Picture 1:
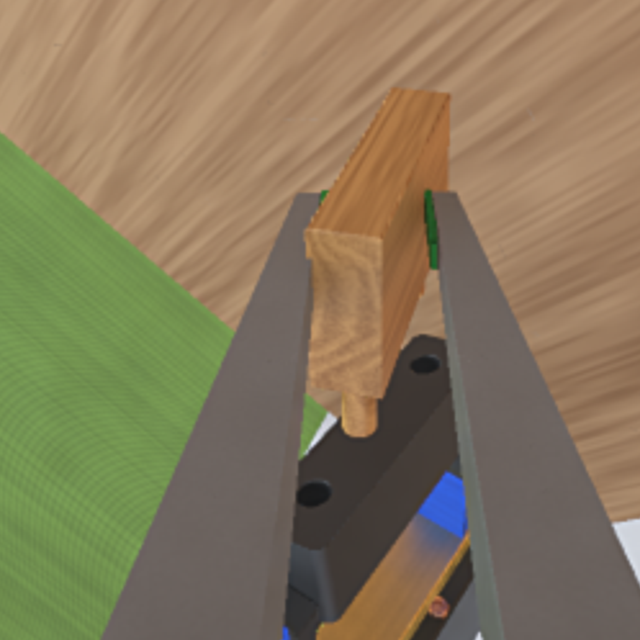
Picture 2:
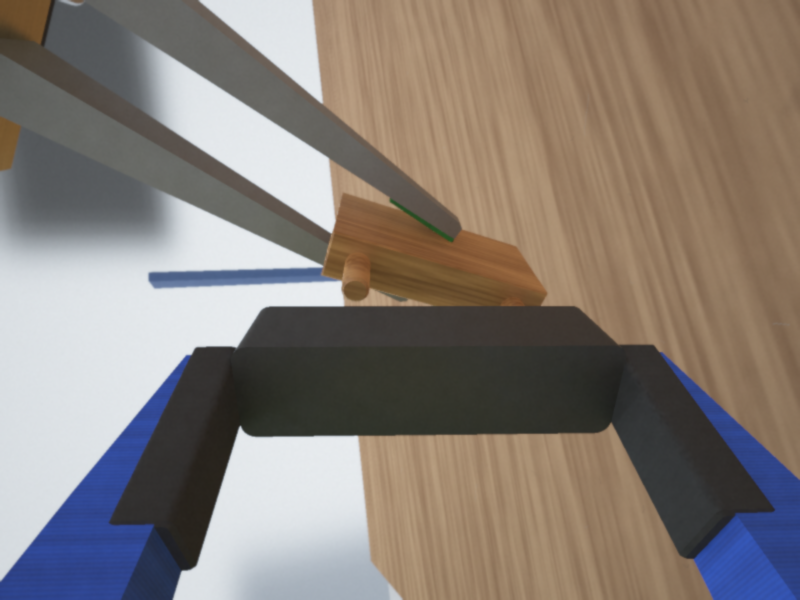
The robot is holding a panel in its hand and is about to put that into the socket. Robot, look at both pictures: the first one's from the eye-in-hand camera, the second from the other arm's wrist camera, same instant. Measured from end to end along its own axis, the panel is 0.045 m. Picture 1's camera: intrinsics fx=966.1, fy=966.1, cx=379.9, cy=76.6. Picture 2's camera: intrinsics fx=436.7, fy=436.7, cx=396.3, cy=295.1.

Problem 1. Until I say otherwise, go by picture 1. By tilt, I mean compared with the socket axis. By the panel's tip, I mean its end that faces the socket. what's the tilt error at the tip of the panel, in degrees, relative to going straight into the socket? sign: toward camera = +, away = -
-5°

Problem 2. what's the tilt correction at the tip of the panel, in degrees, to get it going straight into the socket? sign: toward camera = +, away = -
+5°

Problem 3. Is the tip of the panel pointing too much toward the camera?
No

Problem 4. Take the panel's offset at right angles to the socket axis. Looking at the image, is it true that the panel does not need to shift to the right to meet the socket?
Yes

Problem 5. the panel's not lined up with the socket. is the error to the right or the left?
to the right

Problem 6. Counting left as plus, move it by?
4.7 mm

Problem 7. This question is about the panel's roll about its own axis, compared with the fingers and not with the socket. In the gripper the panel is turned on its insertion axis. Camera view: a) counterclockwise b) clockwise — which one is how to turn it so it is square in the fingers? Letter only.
a

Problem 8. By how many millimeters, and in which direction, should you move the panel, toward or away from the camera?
3.4 mm toward the camera

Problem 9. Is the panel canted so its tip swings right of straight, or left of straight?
Left

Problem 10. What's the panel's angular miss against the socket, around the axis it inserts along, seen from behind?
17 degrees counterclockwise

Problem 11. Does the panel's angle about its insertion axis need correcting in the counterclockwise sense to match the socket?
No.

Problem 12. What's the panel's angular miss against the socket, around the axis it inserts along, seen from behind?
17 degrees counterclockwise
